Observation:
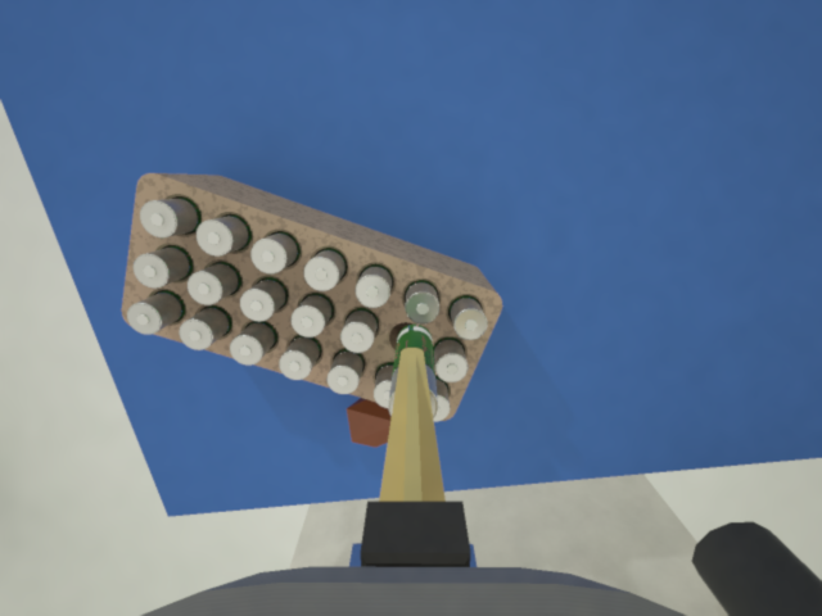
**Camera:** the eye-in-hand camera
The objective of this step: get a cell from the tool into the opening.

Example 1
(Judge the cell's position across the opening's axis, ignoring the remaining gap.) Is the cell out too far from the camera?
No
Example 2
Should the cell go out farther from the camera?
Yes
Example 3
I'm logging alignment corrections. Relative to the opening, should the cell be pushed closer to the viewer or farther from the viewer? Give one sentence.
It should be pushed farther from the viewer.
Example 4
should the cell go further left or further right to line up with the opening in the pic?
further left
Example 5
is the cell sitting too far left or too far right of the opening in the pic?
too far right
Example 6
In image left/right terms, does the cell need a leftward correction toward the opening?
Yes
